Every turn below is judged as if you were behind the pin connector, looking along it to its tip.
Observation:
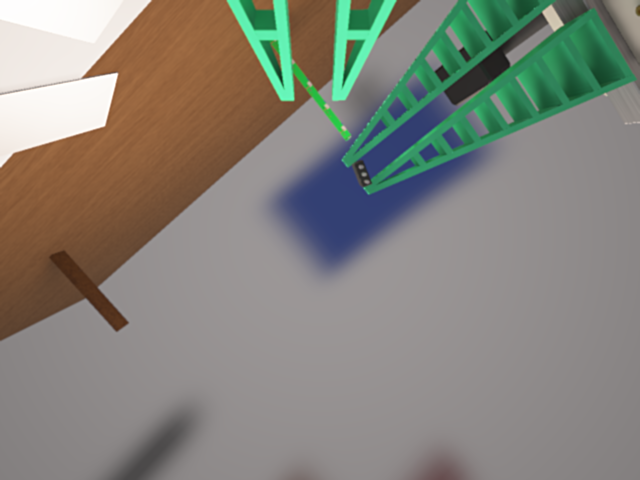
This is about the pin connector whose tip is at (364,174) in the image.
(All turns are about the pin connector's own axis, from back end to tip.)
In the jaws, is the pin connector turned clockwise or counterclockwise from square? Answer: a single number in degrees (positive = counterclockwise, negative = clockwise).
+16
